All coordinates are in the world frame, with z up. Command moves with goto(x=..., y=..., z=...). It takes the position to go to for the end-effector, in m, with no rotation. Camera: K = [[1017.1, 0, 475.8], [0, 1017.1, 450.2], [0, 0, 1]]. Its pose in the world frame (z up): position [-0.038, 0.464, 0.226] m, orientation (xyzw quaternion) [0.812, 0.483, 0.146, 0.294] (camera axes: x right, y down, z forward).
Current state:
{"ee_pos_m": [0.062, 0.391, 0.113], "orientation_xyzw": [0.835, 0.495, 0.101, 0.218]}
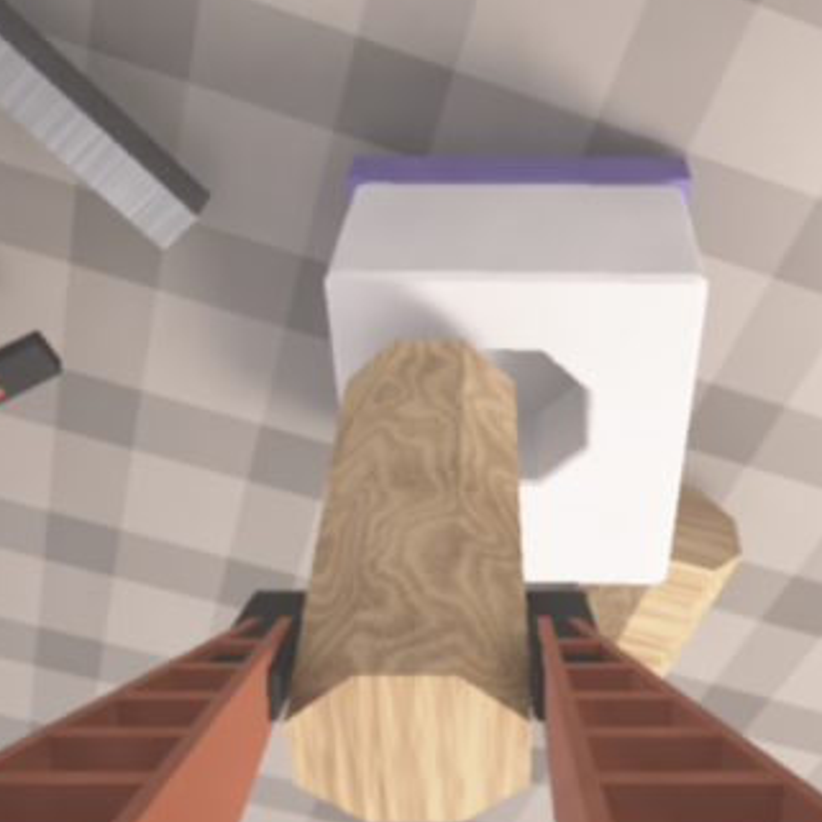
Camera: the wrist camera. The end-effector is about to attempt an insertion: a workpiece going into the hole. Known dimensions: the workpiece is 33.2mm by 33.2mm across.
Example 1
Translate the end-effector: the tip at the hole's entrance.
goto(x=0.076, y=0.400, z=0.105)
